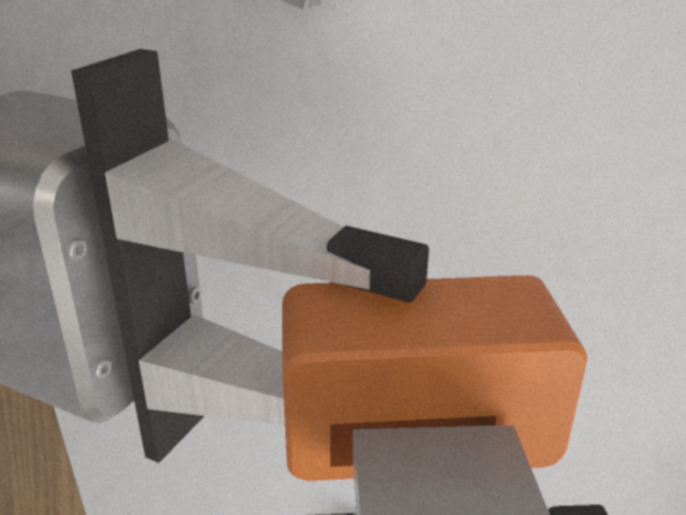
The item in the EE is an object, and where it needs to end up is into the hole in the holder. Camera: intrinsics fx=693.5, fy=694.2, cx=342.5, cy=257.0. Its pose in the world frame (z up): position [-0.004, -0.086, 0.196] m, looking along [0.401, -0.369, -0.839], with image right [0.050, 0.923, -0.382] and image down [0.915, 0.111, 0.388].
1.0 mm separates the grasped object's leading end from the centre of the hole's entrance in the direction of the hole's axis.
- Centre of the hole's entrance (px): (412,441)
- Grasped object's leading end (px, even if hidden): (432,445)
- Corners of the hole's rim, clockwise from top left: (329,424), (496,415), (490,458), (330,467)
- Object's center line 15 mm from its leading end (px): (445,503)
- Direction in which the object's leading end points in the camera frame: [-0.04, -0.44, 0.90]
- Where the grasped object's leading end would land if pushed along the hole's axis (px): (431,441)
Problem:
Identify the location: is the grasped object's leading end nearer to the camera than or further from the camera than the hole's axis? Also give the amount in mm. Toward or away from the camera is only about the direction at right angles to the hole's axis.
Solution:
Further, 1.1 mm
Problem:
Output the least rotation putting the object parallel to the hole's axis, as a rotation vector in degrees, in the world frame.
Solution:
[-2, 4, -2]
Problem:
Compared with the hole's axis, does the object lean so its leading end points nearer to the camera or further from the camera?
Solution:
Further
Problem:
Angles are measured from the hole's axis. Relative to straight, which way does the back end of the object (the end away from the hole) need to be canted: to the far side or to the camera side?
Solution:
Far side
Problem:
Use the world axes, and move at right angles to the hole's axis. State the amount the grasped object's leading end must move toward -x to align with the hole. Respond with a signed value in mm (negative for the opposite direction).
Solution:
0.4
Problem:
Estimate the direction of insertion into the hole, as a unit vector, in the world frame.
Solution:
[-0.12, -0.45, -0.89]
